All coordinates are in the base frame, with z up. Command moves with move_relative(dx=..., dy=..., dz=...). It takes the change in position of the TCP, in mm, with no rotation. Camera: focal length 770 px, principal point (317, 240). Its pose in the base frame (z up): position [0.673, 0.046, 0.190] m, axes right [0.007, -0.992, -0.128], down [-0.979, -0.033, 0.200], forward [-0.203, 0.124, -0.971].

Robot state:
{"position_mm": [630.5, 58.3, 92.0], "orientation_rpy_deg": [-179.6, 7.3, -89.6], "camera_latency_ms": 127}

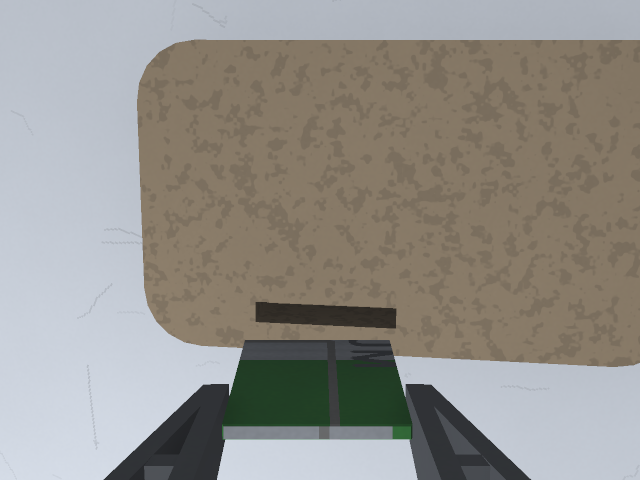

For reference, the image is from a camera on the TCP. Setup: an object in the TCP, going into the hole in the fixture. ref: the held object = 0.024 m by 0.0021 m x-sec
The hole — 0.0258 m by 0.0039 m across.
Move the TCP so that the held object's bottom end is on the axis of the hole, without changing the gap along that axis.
move_relative(dx=1.3, dy=0.2, dz=0.0)

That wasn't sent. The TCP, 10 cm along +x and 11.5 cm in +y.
move_relative(dx=100.0, dy=115.0, dz=0.0)

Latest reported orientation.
[-179.6, 7.3, -89.6]
